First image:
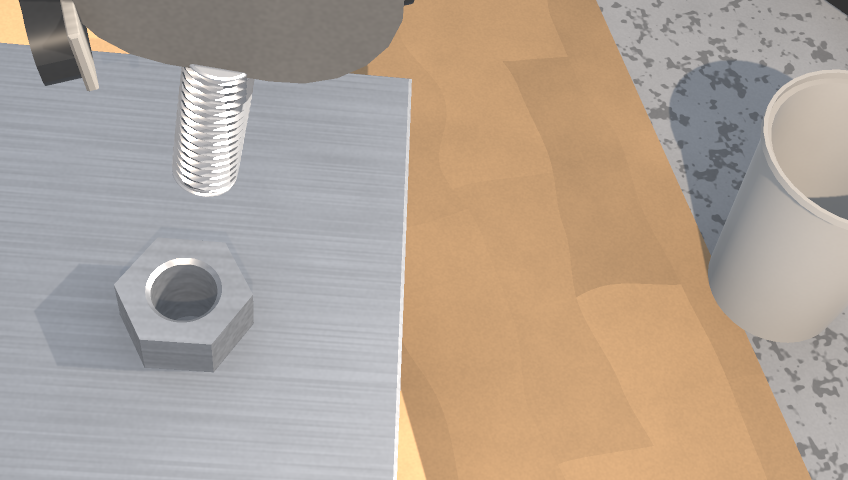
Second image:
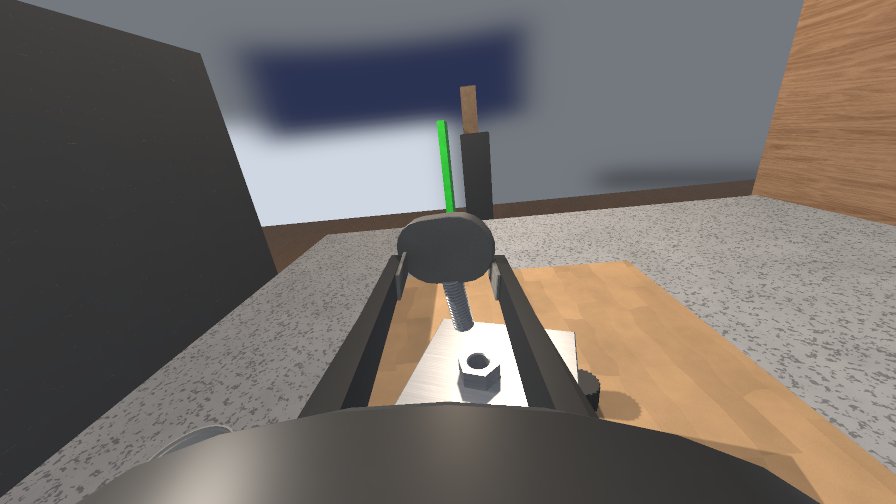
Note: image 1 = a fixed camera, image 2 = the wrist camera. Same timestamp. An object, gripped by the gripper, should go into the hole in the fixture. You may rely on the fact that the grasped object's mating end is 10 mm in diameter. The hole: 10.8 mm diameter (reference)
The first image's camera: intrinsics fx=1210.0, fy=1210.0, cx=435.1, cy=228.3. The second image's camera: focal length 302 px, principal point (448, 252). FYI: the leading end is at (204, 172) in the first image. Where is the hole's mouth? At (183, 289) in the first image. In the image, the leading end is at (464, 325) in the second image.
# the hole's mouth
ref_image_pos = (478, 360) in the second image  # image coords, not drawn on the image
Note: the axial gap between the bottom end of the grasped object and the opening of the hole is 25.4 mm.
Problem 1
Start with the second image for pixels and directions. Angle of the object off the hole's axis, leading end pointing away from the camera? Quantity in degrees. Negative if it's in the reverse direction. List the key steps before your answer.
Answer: Leading end at (464, 325)
50 mm back along its center line: (438, 228)
If it were straight, that would be at (454, 225)
The difference has a component of 0.1 px toward the camera
At about 0.72 px/mm, that's 0.1 / 0.72 = 0.1 mm
Its tail end leans asin(0.1 / 50) = 0° that way
So: 0

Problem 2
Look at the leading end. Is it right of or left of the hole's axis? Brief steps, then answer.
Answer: Leading end at (464, 325), hole at (478, 360)
Gap along the axis ≈ 25.4 mm
Pushed straight in, it lands at (468, 367)
Its miss has a component of 10.4 px left
Scale that way ≈ 1.95 px/mm
Offset = 10.4 / 1.95 = 5.3 mm
So: Left

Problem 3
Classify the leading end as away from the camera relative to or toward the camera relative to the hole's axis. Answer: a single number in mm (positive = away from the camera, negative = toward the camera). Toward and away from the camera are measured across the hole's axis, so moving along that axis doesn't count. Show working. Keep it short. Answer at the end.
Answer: The second image: leading end at (464, 325), hole at (478, 360)
The first image: leading end at (204, 172), hole at (183, 289)
Let g be the gap along the axis, d the offset away from the second image's camera, and s the offset to the right in the second image
s ≈ -5.4 mm
In the second image it looks 16.0 mm out along the axis: 0.74 g + 0.67 d + 0.01 s = 16.0
In the first image it looks 17.0 mm out along the axis: 0.52 g - 0.85 d - 0.07 s = 17.0
Solving: g = 25.4 mm, d = -4.0 mm
So: -4.0
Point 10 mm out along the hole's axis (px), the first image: (180, 256)
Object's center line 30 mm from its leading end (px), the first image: (224, 30)
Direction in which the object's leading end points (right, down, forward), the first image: [-0.23, 0.58, 0.78]
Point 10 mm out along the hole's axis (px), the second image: (477, 345)
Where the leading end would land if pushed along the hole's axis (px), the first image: (211, 262)
